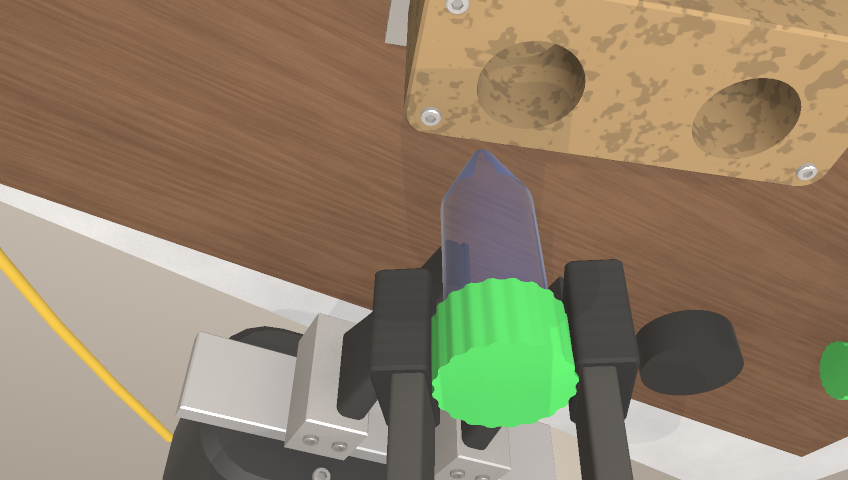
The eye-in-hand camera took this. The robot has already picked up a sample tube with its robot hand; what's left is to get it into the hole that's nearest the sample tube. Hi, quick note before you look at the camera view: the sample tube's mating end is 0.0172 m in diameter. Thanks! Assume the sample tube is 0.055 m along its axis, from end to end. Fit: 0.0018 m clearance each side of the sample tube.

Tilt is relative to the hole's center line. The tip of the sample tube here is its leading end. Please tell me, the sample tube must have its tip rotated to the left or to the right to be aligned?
To the right.

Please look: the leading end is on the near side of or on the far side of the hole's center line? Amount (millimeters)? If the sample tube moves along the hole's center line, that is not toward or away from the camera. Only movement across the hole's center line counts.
10.9 mm to the far side

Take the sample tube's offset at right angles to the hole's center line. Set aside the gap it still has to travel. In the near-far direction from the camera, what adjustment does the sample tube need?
Move it nearer the camera.

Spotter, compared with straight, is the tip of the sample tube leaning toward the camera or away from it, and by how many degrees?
Away from the camera, 5°

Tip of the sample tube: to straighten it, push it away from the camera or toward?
Toward

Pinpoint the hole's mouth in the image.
(530, 87)

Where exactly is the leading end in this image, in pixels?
(481, 158)

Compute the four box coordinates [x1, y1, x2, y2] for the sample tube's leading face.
[471, 149, 492, 166]

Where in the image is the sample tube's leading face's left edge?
(471, 159)

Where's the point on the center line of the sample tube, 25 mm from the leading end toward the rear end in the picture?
(490, 245)

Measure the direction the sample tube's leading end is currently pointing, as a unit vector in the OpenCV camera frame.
[-0.01, -0.69, 0.72]

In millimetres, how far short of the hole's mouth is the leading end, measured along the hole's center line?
6.7 mm

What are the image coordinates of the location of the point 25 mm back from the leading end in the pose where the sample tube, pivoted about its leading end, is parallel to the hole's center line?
(487, 254)

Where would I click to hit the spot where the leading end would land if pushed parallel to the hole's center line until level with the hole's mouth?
(480, 135)
